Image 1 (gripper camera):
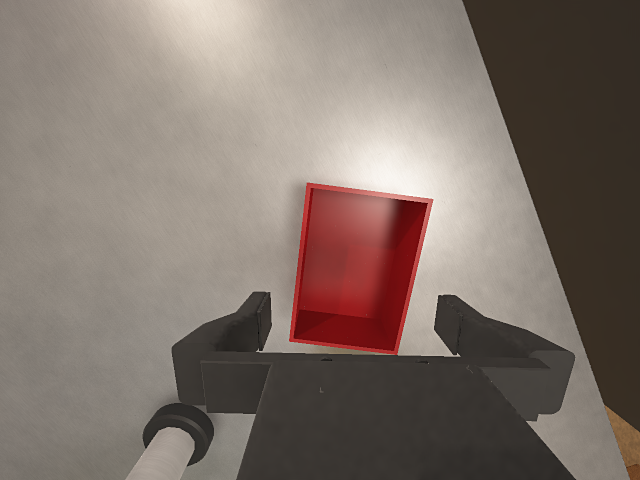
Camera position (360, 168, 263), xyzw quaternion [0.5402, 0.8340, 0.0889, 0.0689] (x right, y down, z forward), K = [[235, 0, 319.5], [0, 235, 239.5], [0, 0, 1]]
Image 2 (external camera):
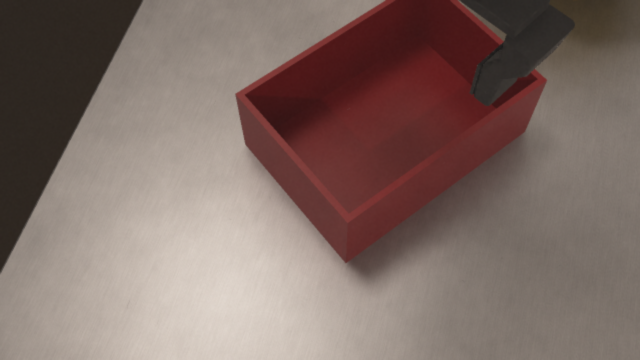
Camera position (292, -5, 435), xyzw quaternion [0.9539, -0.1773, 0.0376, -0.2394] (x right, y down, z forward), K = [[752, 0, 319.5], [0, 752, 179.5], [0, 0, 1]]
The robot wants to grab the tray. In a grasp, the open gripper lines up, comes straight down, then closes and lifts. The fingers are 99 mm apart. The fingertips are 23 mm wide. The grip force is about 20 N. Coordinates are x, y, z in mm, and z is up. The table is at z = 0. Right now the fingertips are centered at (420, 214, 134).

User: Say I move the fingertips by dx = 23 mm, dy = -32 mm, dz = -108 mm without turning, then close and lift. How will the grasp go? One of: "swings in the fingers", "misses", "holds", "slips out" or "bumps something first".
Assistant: holds
